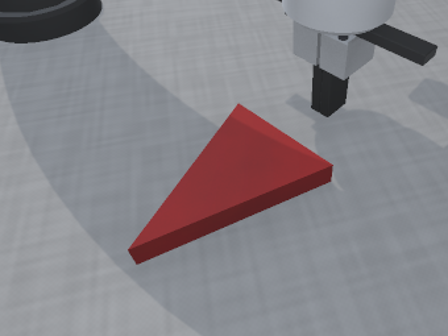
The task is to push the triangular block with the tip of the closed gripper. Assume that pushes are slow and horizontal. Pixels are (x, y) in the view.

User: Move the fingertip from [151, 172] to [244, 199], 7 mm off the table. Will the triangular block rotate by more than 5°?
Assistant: Yes

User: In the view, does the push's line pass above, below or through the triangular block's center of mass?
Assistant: Below it

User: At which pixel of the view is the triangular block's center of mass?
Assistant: [240, 173]
